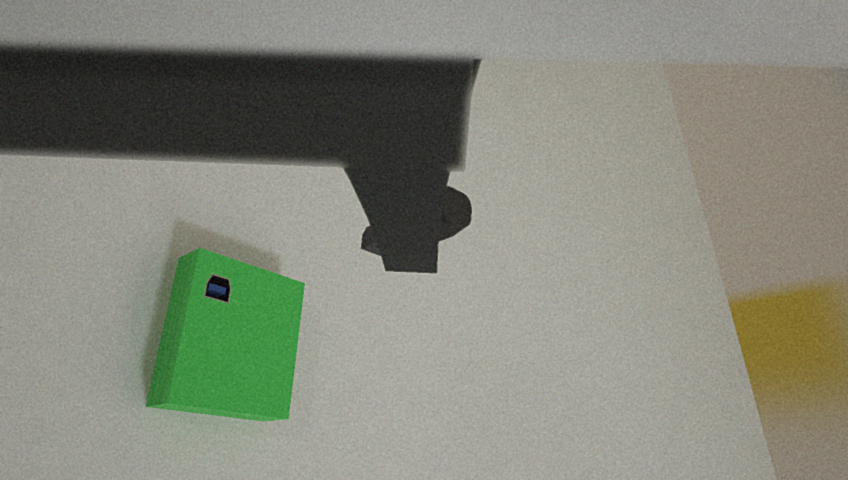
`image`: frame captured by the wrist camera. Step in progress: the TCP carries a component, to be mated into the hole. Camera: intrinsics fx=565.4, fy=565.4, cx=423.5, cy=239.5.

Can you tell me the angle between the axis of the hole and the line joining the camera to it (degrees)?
32
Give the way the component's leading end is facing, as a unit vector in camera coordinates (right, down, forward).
[-0.68, 0.26, 0.69]
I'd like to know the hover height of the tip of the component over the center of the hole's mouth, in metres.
0.0654
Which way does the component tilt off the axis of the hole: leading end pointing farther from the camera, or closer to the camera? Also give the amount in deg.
6 deg farther
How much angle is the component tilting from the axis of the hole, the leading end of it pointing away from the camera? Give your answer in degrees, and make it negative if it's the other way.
6
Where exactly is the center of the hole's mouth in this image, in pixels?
[218, 288]
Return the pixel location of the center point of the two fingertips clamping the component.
[414, 233]
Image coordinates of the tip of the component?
[372, 241]
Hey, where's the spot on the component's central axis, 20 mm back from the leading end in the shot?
[418, 222]
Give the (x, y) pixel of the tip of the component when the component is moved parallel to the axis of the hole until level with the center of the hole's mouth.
[247, 287]
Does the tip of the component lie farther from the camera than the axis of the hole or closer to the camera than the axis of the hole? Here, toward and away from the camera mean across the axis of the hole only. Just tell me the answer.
farther
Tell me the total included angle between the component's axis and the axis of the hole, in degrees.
6
